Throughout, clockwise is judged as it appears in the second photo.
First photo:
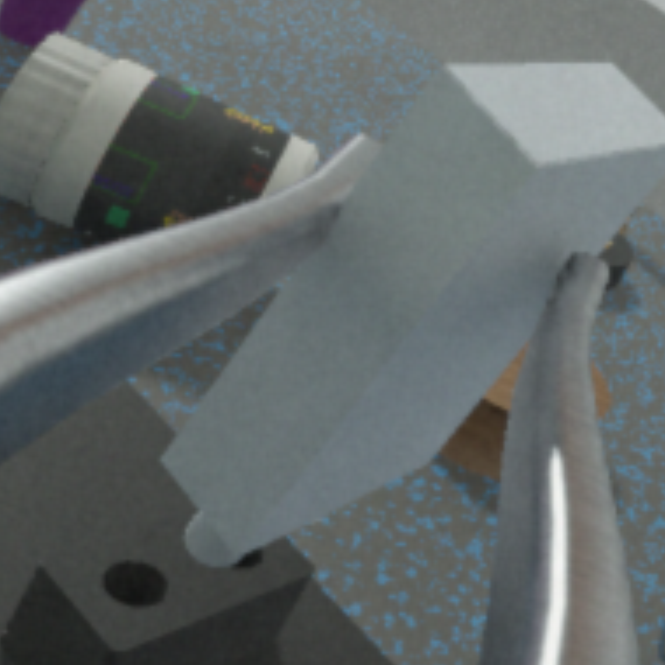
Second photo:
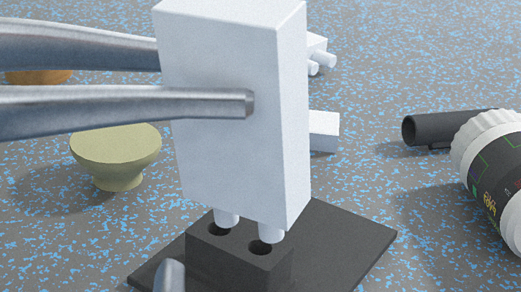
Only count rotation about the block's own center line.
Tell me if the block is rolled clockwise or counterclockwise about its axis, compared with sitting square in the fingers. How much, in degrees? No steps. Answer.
Clockwise, 25°
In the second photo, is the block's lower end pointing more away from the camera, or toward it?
Away
